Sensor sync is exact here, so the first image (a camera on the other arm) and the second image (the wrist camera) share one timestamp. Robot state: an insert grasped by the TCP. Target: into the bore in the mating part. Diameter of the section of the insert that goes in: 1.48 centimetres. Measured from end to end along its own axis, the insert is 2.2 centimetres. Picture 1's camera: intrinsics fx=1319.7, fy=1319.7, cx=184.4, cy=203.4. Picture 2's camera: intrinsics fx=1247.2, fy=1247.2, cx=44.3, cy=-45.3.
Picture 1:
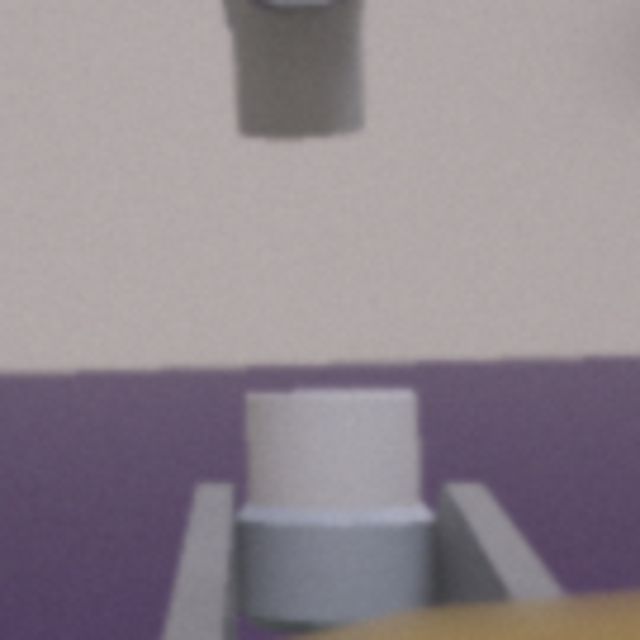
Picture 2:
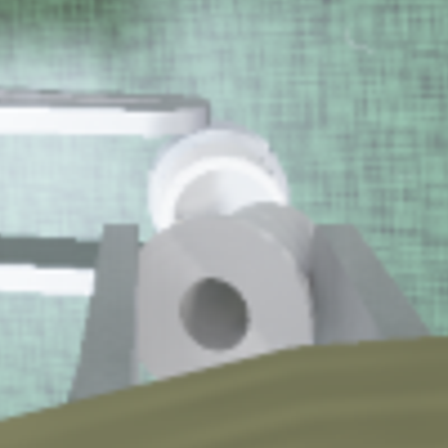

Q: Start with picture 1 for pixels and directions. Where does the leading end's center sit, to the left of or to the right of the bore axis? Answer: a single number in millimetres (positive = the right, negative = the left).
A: -2.8
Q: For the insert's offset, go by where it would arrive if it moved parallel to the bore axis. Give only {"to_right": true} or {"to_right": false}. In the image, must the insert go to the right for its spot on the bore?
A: {"to_right": true}
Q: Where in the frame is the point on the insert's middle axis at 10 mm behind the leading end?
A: (297,42)
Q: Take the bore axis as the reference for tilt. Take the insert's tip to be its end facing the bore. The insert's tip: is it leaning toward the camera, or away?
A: away
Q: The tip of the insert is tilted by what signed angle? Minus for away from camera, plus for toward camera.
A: -21°
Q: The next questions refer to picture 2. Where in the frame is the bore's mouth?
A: (224,220)
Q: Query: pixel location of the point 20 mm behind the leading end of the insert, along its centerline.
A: (220,309)
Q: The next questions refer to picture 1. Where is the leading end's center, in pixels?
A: (300,128)
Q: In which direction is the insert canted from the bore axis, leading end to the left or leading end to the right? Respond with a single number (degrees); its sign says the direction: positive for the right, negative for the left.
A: 1
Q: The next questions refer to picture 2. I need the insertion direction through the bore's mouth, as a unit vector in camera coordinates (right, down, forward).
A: [0.08, -0.04, 1.00]
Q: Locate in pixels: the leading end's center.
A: (270,263)
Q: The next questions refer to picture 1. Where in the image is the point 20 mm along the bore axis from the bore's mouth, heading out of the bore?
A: (327,212)
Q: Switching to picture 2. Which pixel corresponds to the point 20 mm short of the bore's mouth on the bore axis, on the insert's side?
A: (233,260)
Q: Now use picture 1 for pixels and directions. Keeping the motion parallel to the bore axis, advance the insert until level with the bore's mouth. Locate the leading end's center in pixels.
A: (306,393)
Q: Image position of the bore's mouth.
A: (331,393)
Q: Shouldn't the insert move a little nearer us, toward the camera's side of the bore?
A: Yes
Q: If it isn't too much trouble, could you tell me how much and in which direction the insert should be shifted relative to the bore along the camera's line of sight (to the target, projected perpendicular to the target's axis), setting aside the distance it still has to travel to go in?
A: 3.6 mm toward the camera
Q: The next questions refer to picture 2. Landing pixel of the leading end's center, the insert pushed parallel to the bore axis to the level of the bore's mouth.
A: (250,202)
